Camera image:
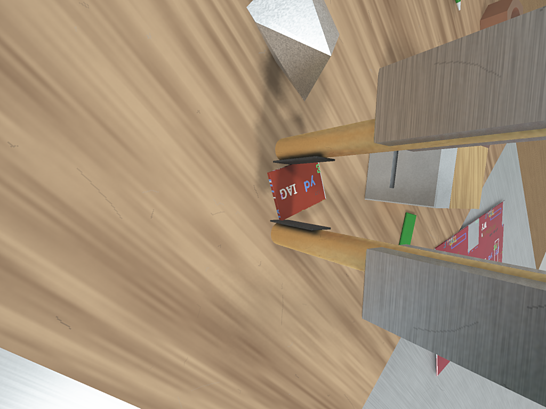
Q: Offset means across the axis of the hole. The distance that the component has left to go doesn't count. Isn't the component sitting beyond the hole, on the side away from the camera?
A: Yes

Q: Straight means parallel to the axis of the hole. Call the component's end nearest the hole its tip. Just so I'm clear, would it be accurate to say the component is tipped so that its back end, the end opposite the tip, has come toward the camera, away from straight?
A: Yes

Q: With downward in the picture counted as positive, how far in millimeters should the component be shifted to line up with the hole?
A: -10 mm

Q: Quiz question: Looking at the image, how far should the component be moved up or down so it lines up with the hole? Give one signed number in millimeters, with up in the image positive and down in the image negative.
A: +10 mm

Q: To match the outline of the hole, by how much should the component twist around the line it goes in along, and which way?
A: Clockwise, 3°.

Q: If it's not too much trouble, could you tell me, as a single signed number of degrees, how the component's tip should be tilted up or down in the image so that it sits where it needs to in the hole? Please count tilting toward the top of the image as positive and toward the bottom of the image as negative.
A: -20°

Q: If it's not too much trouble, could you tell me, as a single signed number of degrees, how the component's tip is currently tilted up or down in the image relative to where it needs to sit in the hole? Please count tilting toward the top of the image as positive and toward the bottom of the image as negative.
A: +20°
